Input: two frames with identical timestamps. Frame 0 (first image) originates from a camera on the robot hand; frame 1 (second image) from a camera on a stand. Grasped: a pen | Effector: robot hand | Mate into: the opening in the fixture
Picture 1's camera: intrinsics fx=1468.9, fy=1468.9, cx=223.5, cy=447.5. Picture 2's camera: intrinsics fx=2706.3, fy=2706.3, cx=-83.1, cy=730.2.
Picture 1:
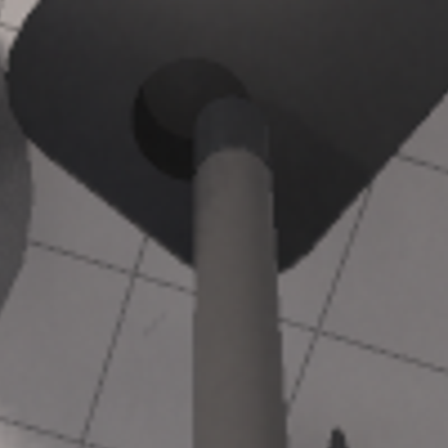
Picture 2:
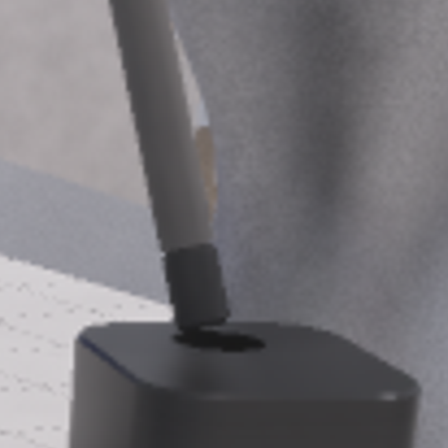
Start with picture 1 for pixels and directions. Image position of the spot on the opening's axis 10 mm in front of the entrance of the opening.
[190, 139]
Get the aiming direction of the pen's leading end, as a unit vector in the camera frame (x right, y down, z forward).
[-0.01, -0.67, 0.74]
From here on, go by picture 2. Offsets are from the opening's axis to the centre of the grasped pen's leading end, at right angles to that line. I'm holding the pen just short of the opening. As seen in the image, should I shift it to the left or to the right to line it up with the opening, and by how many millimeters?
To the right, 2.2 mm
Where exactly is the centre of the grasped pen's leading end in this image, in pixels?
[204, 328]
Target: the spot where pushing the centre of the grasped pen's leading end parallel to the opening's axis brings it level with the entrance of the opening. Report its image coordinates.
[203, 345]
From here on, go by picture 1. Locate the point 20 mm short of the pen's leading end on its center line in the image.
[234, 227]
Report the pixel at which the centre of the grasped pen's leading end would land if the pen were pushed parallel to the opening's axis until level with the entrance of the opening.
[231, 120]
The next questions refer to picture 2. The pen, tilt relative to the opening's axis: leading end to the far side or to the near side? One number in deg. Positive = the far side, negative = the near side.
-9.1
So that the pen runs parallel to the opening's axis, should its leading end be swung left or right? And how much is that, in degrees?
16.6 degrees left
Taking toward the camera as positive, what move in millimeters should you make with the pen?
-3.6 mm
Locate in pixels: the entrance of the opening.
[218, 341]
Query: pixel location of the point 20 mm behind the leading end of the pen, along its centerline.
[176, 189]
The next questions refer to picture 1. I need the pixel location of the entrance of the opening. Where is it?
[193, 120]
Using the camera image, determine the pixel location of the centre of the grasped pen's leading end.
[231, 125]
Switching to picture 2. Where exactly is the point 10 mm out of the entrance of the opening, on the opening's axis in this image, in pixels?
[224, 272]
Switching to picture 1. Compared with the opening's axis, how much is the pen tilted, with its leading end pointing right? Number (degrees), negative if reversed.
-0.9
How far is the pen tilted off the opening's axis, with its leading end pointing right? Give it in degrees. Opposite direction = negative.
-0.9
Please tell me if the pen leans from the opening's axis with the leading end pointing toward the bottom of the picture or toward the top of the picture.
up
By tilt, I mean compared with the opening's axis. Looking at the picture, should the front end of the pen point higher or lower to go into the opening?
lower
